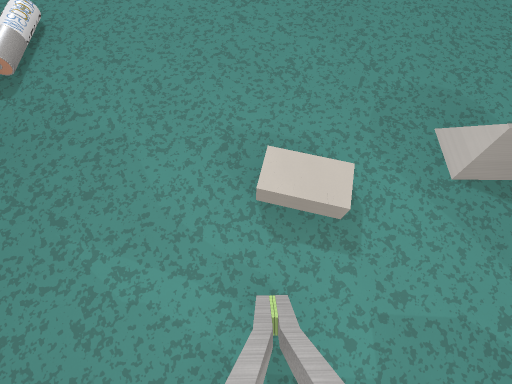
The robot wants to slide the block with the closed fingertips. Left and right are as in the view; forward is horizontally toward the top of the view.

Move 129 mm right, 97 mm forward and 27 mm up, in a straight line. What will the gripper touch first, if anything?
Nothing
